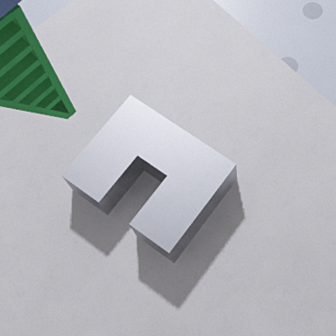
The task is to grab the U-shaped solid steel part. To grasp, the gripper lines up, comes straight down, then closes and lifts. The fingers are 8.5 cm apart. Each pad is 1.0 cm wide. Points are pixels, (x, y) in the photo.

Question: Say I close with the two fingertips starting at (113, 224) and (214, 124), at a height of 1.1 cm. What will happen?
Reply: It's held firmly, and lifts cleanly.
